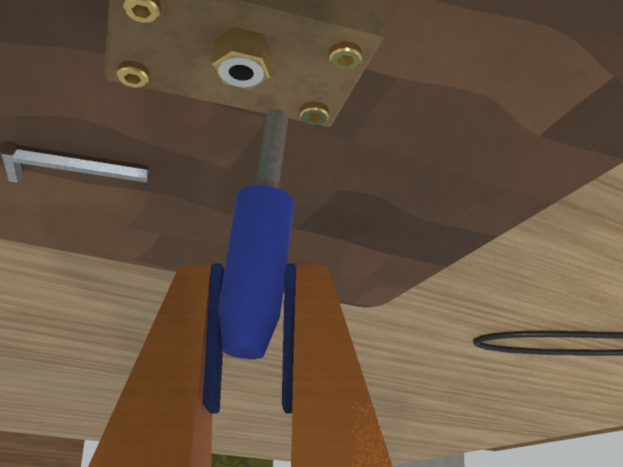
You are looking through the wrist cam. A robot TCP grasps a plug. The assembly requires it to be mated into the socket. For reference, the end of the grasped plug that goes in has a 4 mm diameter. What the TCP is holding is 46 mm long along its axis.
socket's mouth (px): (241, 72)
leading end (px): (277, 113)
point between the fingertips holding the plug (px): (255, 269)
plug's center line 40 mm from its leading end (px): (248, 318)
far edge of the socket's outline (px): (241, 80)
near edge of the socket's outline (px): (241, 64)
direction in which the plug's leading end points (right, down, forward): [0.10, -0.93, 0.36]
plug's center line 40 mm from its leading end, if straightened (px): (266, 319)
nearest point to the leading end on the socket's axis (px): (238, 102)
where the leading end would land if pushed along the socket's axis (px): (279, 83)

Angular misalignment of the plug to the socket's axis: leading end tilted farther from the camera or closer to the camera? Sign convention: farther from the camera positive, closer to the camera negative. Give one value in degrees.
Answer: -1

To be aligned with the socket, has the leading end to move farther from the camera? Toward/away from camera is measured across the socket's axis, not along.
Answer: no

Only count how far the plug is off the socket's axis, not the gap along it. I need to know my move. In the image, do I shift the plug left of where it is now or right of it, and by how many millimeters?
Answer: Left of it, 7.2 mm

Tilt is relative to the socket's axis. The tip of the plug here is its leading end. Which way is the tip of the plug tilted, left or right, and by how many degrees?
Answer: Right, 4 degrees

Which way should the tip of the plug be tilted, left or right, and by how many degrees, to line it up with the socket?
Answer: Left, 4 degrees
